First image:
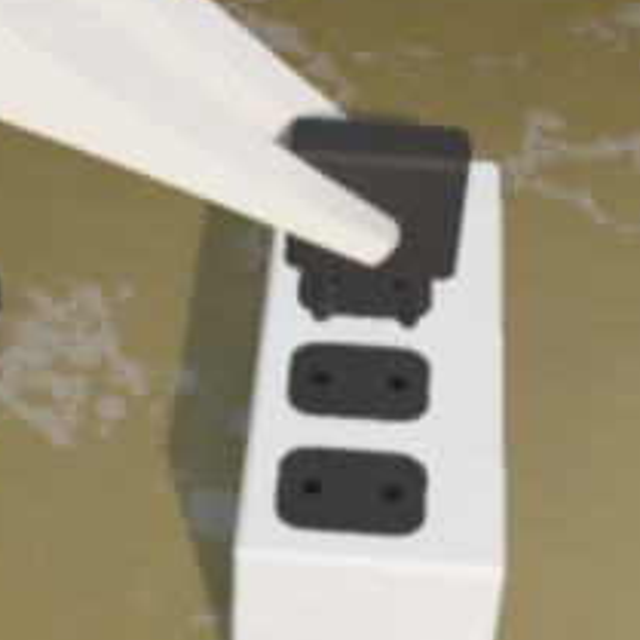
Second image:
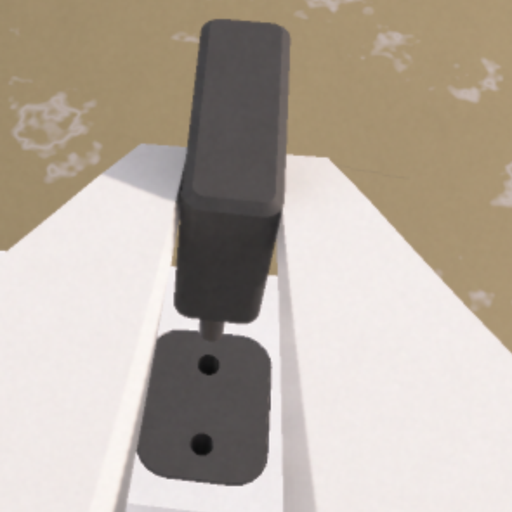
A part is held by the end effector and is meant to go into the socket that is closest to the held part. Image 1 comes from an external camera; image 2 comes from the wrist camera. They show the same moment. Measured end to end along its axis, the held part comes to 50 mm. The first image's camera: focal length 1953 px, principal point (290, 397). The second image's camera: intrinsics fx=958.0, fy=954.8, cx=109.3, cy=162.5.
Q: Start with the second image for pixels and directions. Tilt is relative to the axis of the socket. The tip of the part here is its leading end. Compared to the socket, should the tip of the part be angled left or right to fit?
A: Right.
